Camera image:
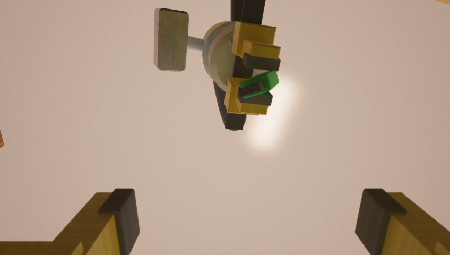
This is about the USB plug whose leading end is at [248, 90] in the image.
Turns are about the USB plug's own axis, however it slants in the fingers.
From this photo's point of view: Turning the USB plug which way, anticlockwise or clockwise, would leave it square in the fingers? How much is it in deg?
29 deg clockwise
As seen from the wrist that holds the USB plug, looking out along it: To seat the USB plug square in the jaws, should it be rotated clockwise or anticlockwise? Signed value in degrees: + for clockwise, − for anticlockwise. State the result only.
-29
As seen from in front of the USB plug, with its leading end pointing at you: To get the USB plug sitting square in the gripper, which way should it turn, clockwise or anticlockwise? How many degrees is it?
29 deg clockwise
